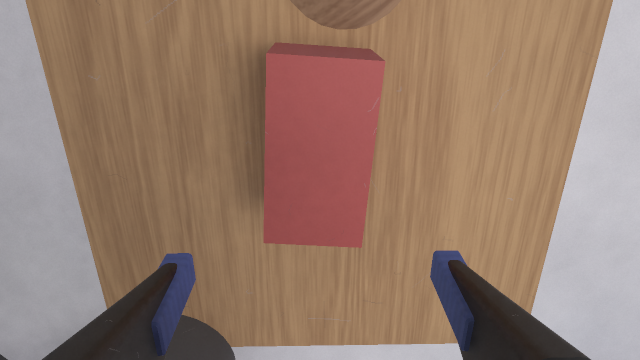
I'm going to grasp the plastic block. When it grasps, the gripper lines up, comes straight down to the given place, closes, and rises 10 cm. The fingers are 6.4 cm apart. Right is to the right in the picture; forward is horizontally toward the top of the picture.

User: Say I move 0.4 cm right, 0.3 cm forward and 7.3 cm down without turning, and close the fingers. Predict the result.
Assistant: It's held firmly, and lifts cleanly.

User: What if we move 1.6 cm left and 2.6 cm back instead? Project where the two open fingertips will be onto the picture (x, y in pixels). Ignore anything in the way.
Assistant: [150, 340] and [368, 337]

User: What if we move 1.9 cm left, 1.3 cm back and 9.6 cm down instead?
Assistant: [209, 173] and [338, 172]

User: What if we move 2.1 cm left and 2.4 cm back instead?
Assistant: [130, 335] and [350, 332]

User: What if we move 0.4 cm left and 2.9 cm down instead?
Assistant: [206, 215] and [397, 214]

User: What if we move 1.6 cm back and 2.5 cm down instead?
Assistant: [219, 261] and [406, 259]

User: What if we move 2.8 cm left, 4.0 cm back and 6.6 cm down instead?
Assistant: [182, 254] and [322, 252]

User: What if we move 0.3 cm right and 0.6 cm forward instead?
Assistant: [201, 248] and [443, 245]

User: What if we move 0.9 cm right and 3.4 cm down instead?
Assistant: [247, 208] and [432, 207]
